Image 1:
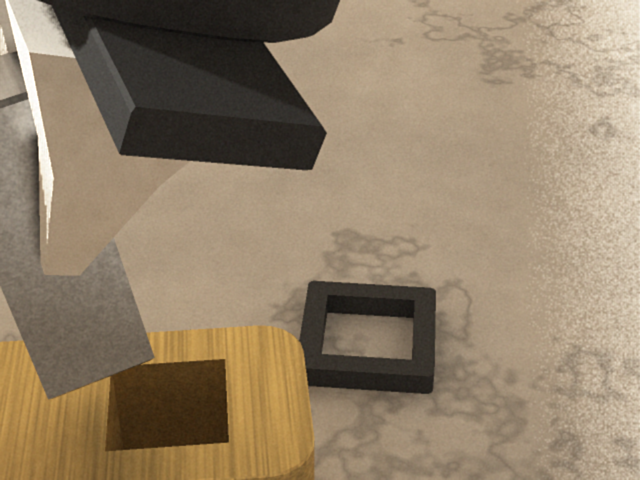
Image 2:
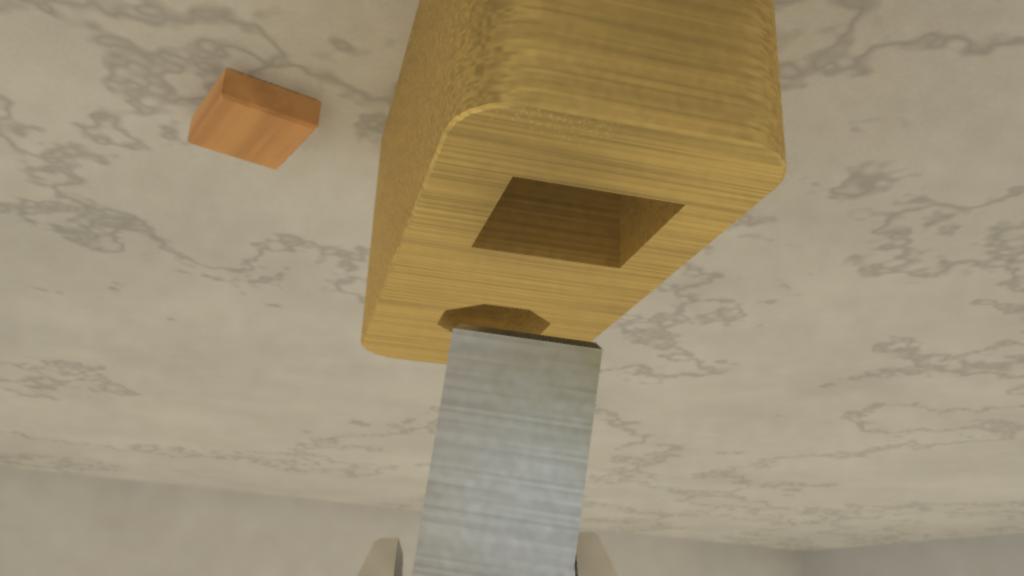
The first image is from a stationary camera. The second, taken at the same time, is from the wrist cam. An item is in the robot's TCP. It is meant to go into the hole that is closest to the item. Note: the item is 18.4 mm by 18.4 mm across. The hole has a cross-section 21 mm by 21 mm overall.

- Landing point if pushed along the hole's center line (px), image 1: x=100, y=401
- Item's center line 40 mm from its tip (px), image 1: x=15, y=152
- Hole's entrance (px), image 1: x=167, y=403
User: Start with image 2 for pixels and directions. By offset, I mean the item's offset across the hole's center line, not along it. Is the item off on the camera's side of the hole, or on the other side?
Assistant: the other side
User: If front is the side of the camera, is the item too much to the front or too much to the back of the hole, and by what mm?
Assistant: Too much to the back, 11.1 mm.
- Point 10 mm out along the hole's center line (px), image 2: x=570, y=302
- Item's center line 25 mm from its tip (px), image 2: x=501, y=537
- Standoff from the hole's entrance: 11.9 mm
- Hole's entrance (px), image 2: x=571, y=227
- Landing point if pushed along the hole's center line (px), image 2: x=532, y=260
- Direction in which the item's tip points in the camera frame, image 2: [0.15, -0.97, 0.21]
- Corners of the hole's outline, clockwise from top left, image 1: x=111, y=366, x=225, y=358, x=229, y=442, x=104, y=451
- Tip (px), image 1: x=91, y=352
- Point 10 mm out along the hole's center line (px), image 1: x=163, y=361
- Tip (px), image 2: x=529, y=343
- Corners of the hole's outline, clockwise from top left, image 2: x=512, y=176, x=685, y=204, x=619, y=268, x=471, y=247
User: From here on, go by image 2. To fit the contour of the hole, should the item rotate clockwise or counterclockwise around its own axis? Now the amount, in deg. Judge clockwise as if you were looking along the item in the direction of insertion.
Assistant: Clockwise, 17°
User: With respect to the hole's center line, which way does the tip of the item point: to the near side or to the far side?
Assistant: Near side
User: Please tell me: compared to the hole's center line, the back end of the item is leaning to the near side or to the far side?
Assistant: Far side
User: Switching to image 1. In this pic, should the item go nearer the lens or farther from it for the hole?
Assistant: Nearer
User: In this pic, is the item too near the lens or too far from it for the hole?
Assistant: Too far
